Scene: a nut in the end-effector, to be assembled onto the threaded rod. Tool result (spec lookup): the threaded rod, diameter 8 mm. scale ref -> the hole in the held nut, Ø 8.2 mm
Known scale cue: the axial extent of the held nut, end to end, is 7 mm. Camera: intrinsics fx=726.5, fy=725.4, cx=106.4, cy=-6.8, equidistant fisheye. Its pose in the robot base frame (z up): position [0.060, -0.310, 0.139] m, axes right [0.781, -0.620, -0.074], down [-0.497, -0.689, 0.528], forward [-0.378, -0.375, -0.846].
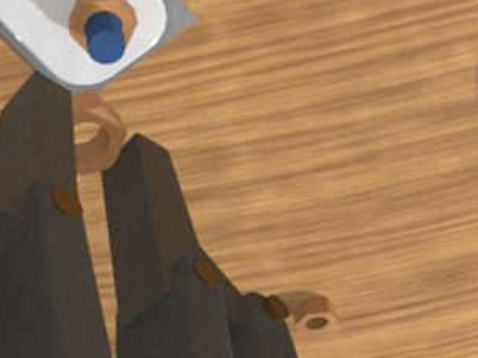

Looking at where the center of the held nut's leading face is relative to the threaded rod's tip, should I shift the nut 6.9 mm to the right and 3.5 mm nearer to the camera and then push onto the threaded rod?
Not yet. Tilt the nut's rear end 8 deg to the left and 4 deg further from the camera, pivoting on its leading end. Then make that move, and slide it straight on.

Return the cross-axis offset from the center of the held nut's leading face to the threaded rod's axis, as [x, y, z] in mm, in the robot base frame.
[7.5, -0.8, -1.5]

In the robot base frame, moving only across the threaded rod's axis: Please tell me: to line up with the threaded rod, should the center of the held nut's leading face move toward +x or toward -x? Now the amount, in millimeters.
7.5 mm +x

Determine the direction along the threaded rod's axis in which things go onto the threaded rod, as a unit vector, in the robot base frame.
[-0.19, 0.00, -0.98]

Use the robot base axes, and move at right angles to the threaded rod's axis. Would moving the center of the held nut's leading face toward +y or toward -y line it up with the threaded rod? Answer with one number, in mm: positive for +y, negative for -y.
-0.8

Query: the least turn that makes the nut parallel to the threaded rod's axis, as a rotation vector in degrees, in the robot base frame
[-1, -9, 0]
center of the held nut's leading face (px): (79,123)
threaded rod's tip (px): (106,48)
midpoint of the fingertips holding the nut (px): (86,133)
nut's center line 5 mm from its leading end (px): (84,137)

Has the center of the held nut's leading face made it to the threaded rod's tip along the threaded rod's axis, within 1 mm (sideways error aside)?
no
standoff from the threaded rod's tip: 19.8 mm
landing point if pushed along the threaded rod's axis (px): (74,67)
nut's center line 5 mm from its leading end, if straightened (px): (80,140)
